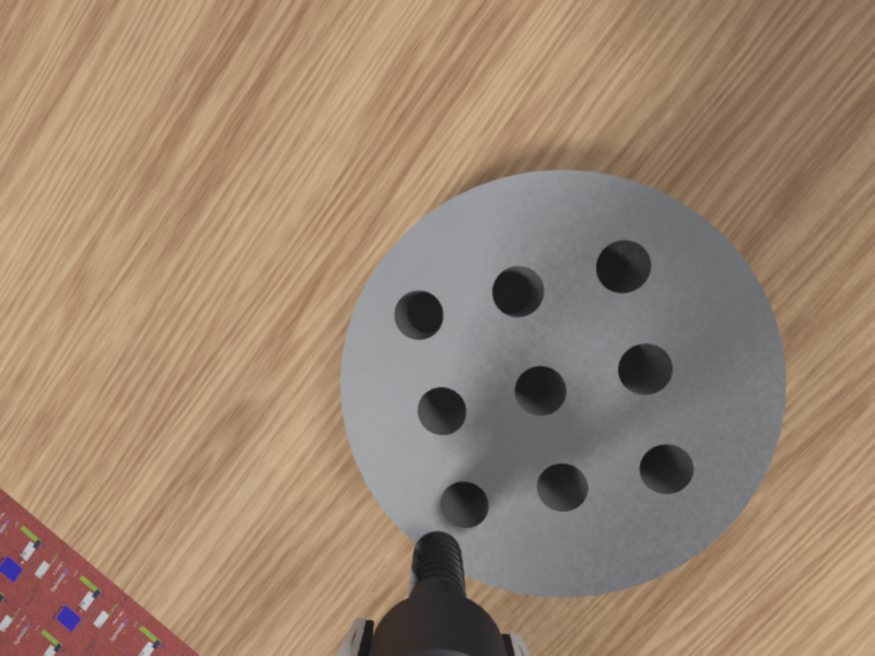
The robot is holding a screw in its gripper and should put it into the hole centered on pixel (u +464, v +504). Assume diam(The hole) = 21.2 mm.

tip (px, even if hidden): (437,554)
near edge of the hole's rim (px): (466,481)
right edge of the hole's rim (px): (488,508)
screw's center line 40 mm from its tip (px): (437,643)
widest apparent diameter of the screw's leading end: 45 px
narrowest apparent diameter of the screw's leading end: 45 px
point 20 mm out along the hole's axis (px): (463,535)
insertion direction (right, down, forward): [0.09, -0.07, 0.99]
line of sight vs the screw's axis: 33 deg
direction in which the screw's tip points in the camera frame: [0.00, 0.00, 1.00]
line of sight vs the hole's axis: 31 deg
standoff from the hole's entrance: 13.9 mm
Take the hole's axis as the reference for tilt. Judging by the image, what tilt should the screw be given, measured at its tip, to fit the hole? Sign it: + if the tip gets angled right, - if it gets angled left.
5°
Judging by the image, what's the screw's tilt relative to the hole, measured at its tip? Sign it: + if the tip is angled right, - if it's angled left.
-5°
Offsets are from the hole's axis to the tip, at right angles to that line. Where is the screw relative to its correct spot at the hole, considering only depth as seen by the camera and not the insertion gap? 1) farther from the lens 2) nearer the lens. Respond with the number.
1
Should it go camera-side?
Yes.
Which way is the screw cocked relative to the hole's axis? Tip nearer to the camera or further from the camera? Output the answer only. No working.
further
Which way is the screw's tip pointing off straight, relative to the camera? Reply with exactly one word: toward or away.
away
